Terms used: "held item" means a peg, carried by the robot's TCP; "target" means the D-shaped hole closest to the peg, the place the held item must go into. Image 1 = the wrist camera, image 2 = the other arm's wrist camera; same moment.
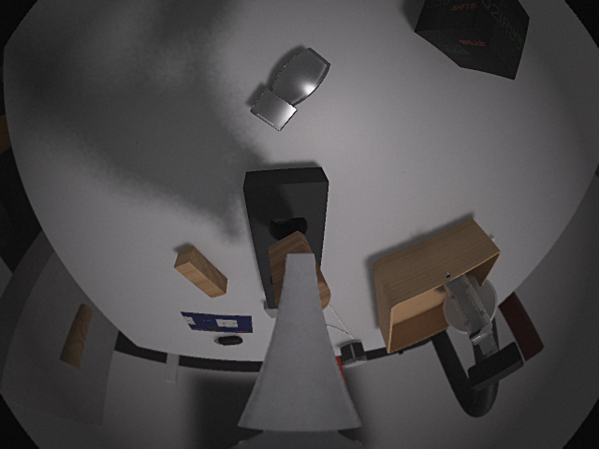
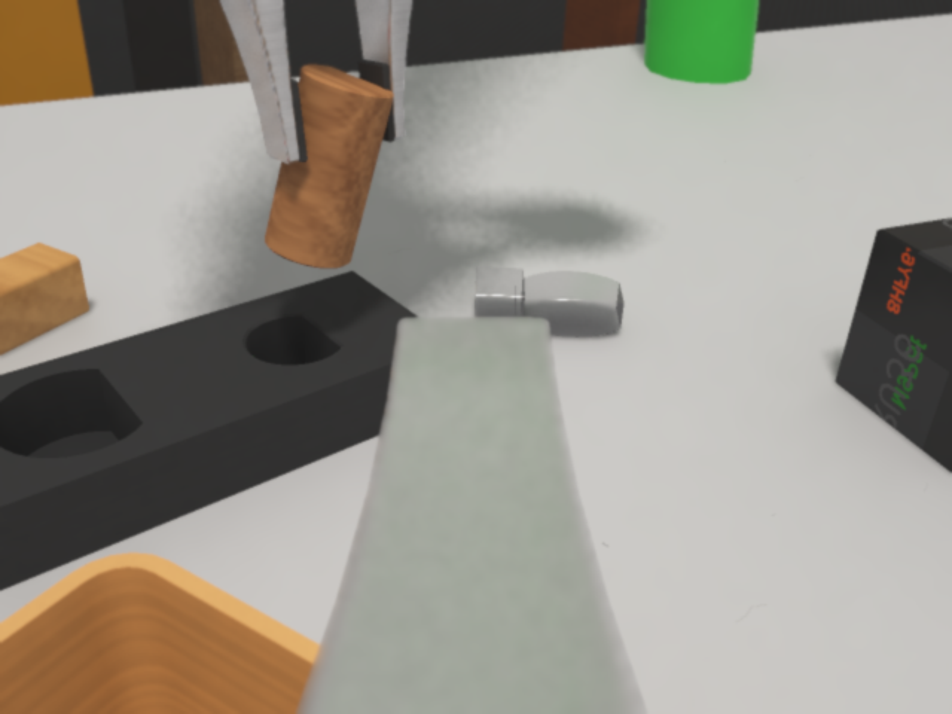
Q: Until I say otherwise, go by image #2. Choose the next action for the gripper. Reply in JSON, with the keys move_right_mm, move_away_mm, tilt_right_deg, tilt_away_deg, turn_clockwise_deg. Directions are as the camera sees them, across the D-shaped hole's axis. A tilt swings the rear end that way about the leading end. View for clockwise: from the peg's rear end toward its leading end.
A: {"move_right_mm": -4.2, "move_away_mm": -3.9, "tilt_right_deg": -16, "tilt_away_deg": -4, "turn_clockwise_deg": 25}
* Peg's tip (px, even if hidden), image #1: (288, 246)
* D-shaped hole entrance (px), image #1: (288, 228)
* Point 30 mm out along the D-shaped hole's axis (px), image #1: (293, 269)
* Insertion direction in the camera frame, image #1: [-0.13, -0.63, 0.76]
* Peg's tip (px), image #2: (307, 250)
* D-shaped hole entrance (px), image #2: (294, 337)
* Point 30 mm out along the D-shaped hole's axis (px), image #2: (286, 217)
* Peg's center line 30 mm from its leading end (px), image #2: (338, 120)
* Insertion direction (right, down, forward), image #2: [-0.04, 0.85, 0.53]
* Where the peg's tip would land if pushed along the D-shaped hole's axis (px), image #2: (312, 328)
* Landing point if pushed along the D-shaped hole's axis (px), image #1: (285, 221)

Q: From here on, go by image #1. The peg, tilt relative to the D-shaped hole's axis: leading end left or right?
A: Left

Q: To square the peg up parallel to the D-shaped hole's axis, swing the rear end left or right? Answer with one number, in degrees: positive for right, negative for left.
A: -4.6
